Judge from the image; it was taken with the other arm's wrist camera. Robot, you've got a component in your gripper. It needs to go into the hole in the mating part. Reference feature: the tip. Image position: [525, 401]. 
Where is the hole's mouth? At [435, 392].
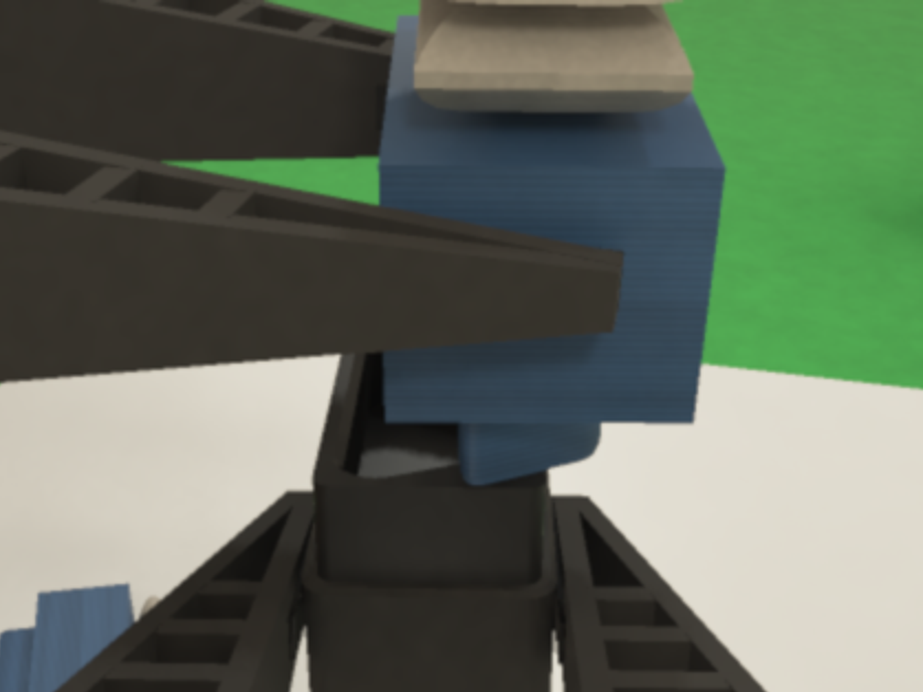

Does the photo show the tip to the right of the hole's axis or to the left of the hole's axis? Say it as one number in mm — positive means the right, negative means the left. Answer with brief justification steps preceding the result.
Tip at [525, 401], hole at [435, 392]
Gap along the axis ≈ 3.3 mm
Pushed straight in, it lands at [524, 431]
Its miss has a component of 89.0 px to the right
Scale that way ≈ 9.93 px/mm
Offset = 89.0 / 9.93 = 9.0 mm
Answer: 9.0
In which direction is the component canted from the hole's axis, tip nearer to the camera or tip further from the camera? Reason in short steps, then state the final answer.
Tip at [525, 401]
30 mm back along its center line: [538, 90]
If it were straight, that would be at [536, 83]
The difference has a component of 6.1 px nearer to the camera
At about 2.84 px/mm, that's 6.1 / 2.84 = 2.1 mm
Its back end leans asin(2.1 / 30) = 4° that way, so its tip points further from the camera
Answer: Further
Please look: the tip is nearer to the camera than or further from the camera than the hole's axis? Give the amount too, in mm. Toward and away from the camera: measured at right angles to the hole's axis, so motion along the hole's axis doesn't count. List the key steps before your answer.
Tip at [525, 401], hole at [435, 392]
Gap along the axis ≈ 3.3 mm
Pushed straight in, it lands at [524, 431]
Its miss has a component of 38.1 px nearer to the camera
Scale that way ≈ 4.41 px/mm
Offset = 38.1 / 4.41 = 8.6 mm
Answer: 8.6 mm nearer
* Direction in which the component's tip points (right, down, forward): [-0.01, 0.82, 0.58]
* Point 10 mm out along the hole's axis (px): [435, 301]
